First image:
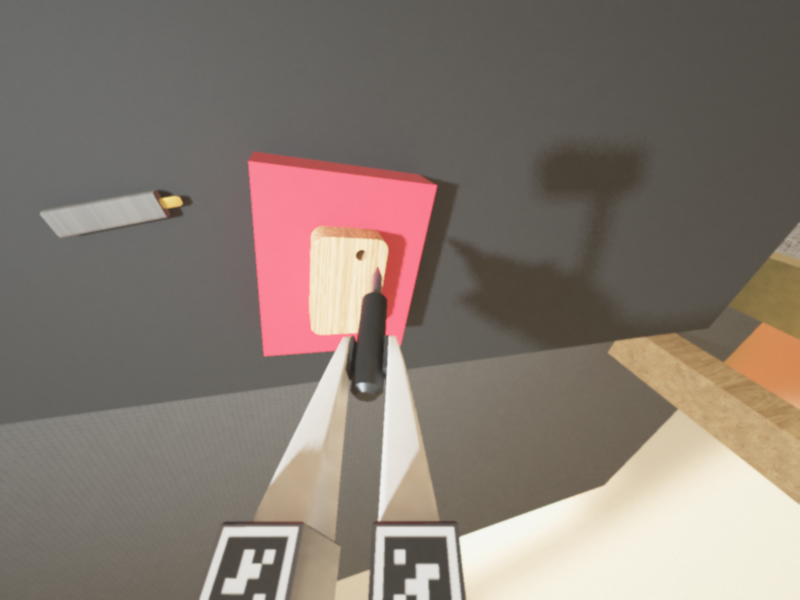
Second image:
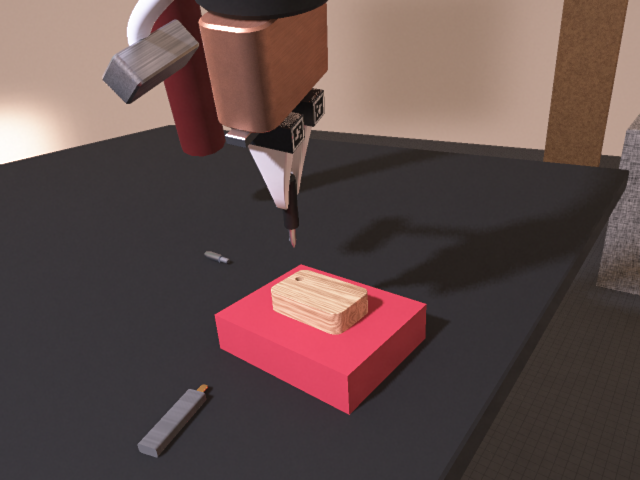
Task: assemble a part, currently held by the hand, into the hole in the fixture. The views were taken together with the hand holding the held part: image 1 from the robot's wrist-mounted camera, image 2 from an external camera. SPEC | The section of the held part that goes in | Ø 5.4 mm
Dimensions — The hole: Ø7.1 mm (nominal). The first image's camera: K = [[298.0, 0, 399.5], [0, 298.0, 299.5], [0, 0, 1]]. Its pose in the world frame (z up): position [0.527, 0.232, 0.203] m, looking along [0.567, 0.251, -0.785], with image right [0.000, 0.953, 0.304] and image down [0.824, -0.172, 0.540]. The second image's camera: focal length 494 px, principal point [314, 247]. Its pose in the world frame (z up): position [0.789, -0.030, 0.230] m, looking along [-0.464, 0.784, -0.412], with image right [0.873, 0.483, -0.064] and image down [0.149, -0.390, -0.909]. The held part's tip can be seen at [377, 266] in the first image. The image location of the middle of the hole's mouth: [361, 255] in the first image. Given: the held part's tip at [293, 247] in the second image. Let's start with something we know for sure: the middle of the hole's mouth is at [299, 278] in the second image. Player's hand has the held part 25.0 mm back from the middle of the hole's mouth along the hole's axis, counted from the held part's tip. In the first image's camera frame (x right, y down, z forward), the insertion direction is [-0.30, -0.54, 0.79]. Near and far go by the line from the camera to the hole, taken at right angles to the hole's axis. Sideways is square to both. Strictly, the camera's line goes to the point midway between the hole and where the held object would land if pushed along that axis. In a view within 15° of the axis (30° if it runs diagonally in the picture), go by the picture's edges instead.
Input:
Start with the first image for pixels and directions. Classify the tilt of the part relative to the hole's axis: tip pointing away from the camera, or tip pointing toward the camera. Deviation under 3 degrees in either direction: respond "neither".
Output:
toward

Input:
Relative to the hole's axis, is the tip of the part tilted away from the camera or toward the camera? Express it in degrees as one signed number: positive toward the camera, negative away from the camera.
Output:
4

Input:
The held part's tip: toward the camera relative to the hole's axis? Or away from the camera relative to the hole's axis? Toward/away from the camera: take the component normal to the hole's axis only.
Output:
toward

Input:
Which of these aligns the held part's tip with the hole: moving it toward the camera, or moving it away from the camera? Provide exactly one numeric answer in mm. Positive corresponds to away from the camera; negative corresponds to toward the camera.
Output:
3.3

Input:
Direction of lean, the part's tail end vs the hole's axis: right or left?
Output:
left
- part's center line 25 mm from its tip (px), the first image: [374, 302]
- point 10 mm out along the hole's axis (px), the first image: [365, 263]
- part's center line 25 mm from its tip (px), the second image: [291, 223]
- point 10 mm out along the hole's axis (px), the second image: [298, 267]
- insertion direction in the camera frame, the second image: [0.06, 0.91, 0.41]
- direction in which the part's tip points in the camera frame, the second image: [0.04, 0.70, 0.71]
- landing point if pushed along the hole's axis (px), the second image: [296, 275]
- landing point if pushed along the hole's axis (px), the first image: [366, 246]

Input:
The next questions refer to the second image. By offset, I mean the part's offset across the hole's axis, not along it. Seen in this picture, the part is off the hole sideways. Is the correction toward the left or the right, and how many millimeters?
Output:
Toward the right, 2.2 mm

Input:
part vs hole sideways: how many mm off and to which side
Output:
2.2 mm, left
